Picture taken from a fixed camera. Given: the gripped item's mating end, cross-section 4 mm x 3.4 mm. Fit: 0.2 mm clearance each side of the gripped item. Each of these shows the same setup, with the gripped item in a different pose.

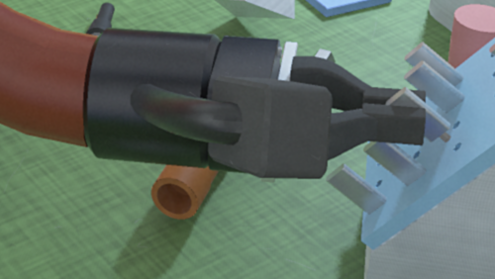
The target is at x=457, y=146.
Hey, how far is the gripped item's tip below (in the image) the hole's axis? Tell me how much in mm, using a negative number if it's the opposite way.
0.0
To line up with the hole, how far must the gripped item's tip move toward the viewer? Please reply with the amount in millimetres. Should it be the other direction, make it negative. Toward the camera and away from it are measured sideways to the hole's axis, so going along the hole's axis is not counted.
0.0
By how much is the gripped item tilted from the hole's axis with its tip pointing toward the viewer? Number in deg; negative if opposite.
0.0
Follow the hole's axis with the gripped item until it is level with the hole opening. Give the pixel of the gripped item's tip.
x=457, y=146

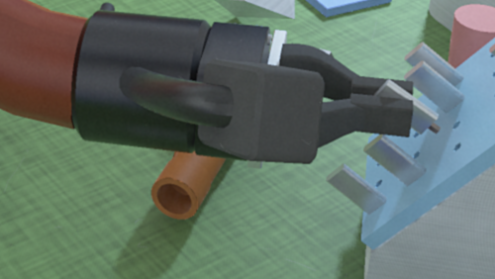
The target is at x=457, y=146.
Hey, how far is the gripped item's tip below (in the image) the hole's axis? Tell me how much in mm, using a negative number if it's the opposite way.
-0.2
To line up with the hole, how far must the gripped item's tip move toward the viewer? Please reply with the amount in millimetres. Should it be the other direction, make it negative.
0.0
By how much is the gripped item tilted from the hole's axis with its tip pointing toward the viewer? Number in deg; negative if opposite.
8.1
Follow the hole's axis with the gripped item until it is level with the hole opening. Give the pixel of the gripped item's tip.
x=457, y=146

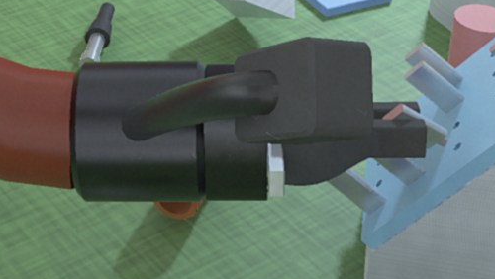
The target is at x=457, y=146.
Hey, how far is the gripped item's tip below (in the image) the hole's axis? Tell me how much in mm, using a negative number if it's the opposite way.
2.3
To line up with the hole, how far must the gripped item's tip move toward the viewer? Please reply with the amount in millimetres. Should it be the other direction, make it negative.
-6.8
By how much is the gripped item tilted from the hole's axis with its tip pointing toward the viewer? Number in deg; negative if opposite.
-15.2
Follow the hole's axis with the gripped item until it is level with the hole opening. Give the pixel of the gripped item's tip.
x=459, y=155

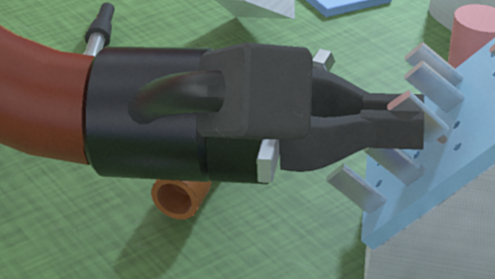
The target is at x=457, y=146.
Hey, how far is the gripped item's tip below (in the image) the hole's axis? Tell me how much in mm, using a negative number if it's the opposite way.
1.6
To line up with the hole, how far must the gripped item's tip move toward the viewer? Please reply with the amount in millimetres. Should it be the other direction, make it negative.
0.7
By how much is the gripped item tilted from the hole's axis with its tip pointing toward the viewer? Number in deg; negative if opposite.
-10.9
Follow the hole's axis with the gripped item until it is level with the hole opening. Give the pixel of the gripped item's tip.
x=454, y=149

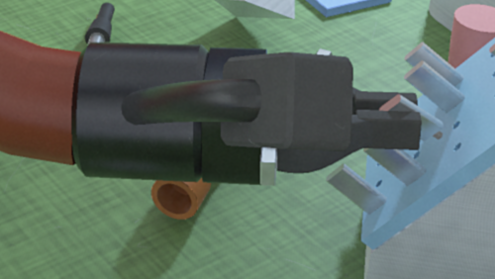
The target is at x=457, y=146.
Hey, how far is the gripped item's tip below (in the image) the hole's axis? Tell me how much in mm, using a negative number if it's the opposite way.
1.1
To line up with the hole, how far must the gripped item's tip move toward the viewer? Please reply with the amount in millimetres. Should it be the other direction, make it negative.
0.5
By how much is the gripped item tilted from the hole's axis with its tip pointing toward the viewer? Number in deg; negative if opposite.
-14.8
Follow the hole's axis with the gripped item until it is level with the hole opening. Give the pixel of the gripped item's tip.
x=455, y=148

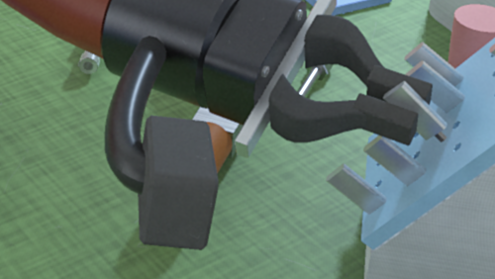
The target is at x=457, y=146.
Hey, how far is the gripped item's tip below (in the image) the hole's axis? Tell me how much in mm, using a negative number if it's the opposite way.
1.2
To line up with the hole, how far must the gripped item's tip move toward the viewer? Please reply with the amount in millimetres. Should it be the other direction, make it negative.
-4.5
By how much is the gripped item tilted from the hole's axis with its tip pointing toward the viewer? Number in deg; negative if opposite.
5.4
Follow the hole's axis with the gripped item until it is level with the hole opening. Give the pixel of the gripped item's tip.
x=459, y=152

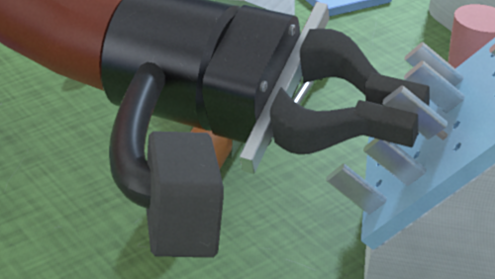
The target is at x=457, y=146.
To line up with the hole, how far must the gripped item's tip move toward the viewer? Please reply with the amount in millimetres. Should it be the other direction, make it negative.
1.4
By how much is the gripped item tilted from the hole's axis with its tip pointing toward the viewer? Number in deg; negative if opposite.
-1.0
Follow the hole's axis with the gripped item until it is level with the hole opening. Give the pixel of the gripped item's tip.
x=456, y=146

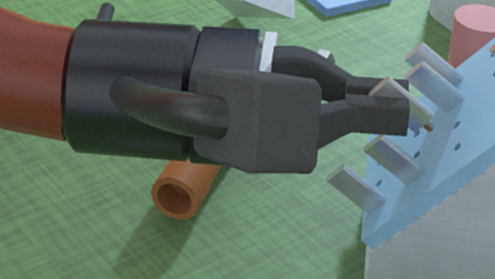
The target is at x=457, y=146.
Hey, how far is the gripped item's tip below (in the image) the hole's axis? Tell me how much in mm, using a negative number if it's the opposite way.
1.1
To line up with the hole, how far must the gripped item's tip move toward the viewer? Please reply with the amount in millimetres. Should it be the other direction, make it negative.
-4.0
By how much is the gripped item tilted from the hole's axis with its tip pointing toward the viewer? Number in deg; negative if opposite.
-2.0
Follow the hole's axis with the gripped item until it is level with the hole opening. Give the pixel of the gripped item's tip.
x=458, y=151
